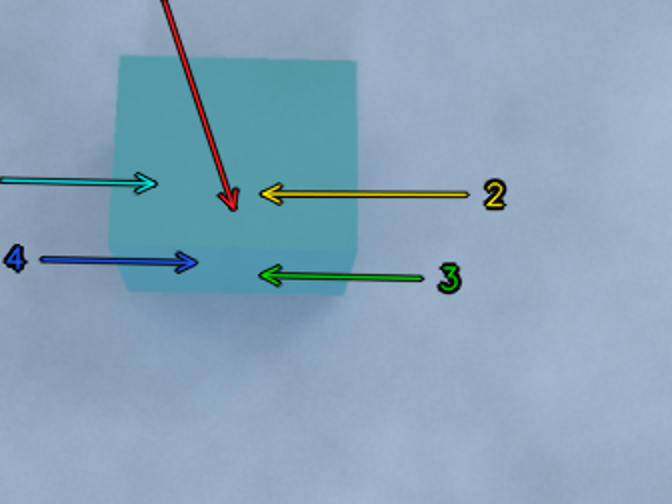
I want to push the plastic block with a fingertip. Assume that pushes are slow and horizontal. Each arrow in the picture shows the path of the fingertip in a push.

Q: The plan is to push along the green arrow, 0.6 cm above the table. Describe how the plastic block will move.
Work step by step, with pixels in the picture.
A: The push goes from (421, 278) to (262, 275).
In the picture, it goes mostly left.
The center of mass is at (237, 181). Projected to the push's height, it's at (238, 199).
The push's line passes below the center of mass.
Pushing left, below the center of mass, turns it clockwise.
Answer: It slides, and turns clockwise by about 30° (seen from above).
